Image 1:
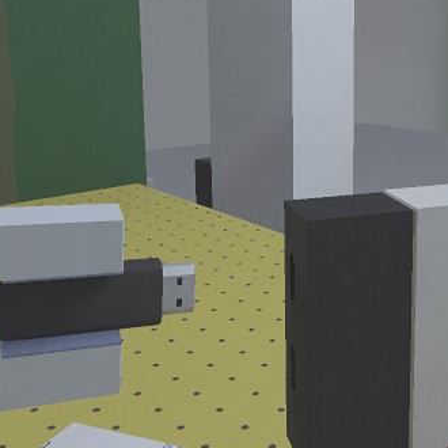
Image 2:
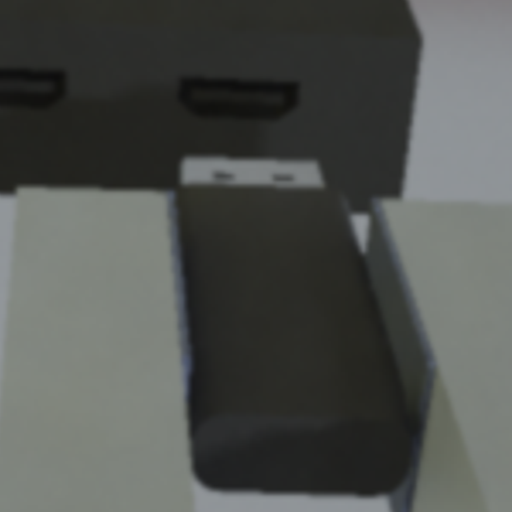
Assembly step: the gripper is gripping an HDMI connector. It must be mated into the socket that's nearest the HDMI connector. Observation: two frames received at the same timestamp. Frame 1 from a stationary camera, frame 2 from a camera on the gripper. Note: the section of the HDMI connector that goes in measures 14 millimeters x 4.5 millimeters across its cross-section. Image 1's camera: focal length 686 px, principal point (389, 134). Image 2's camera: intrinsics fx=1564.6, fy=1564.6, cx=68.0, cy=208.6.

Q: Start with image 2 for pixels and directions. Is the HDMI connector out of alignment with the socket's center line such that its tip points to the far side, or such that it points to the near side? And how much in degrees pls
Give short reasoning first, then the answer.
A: Tip at (248, 178)
30 mm back along its center line: (276, 327)
If it were straight, that would be at (259, 319)
The difference has a component of 9.2 px to the far side
At about 9.77 px/mm, that's 9.2 / 9.77 = 0.9 mm
Its rear end leans asin(0.9 / 30) = 2° that way, so its tip points to the near side
=> near side, 2°
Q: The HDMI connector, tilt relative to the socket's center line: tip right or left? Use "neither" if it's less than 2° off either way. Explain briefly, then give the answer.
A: Tip at (248, 178)
30 mm back along its center line: (276, 327)
If it were straight, that would be at (259, 319)
The difference has a component of 16.8 px right
At about 11.33 px/mm, that's 16.8 / 11.33 = 1.5 mm
Its rear end leans asin(1.5 / 30) = 3° that way, so its tip points left
=> left
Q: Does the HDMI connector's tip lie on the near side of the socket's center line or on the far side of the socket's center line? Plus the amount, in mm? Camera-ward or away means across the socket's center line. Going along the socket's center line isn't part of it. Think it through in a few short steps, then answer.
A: Image 2: tip at (248, 178), socket at (237, 99)
Image 1: tip at (193, 287), socket at (292, 278)
Let g be the gap along the axis, d the offset away from image 2's camera, and s the offset to the right in image 2
s ≈ 0.5 mm
In image 2 it looks 8.4 mm out along the axis: 0.37 g + 0.93 d = 8.4
In image 1 it looks 27.7 mm out along the axis: 0.97 g - 0.24 d - 0.06 s = 27.7
Solving: g = 28.1 mm, d = -2.1 mm
=> near side, 2.1 mm
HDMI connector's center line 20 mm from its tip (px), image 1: (118, 294)
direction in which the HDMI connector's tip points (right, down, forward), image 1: [0.91, 0.00, 0.42]
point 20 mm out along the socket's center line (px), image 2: (242, 166)
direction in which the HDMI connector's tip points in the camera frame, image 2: [0.02, -0.46, 0.89]
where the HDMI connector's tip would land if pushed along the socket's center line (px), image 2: (240, 82)
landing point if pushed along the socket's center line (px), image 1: (290, 275)
